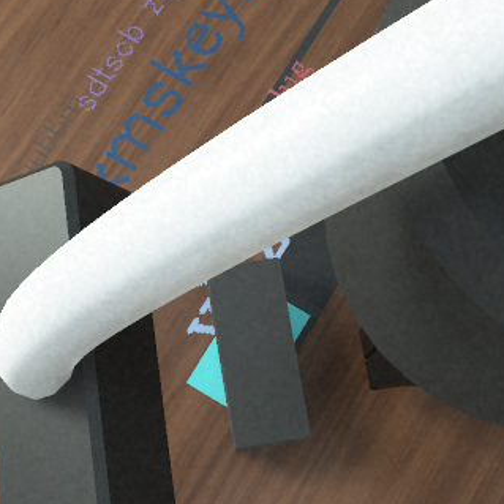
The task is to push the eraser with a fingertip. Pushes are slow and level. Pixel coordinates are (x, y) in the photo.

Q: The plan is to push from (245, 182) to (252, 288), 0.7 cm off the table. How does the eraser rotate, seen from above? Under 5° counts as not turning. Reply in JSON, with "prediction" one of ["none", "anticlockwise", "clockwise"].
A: {"prediction": "none"}
